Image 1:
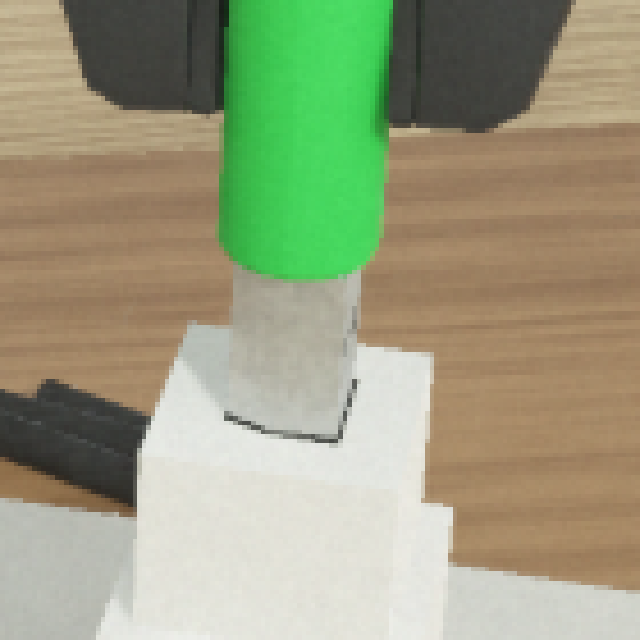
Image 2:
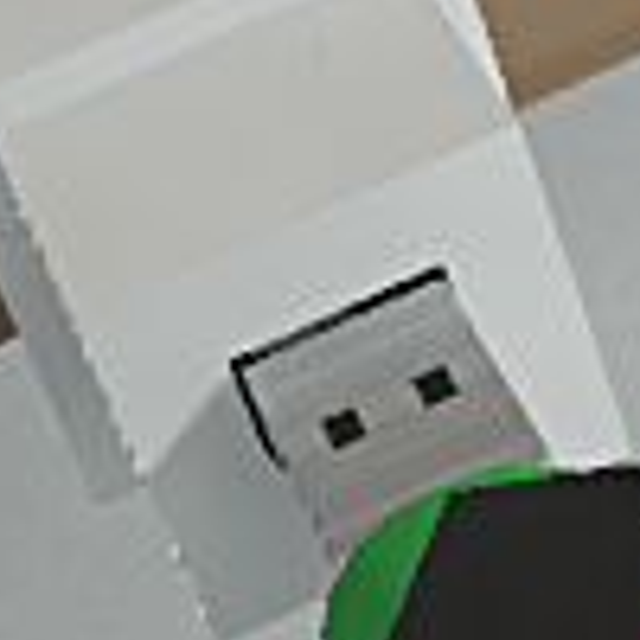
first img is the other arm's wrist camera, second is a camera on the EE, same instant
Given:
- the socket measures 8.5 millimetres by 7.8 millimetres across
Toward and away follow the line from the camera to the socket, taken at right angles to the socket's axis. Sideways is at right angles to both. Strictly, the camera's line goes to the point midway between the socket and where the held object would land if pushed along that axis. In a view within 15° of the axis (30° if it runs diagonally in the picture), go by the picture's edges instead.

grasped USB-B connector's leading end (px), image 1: x=289, y=401
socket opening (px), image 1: x=289, y=403
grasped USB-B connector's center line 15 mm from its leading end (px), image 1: x=301, y=198
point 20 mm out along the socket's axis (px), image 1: x=306, y=129
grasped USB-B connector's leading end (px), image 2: x=368, y=392
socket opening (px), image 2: x=366, y=390
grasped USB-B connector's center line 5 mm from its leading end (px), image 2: x=412, y=470
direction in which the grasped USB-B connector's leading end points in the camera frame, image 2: [-0.36, -0.49, 0.79]
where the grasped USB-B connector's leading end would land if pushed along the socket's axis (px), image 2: x=367, y=390
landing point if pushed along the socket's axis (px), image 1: x=289, y=403

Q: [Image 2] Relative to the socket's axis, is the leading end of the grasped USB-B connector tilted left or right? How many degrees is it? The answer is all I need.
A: 0°
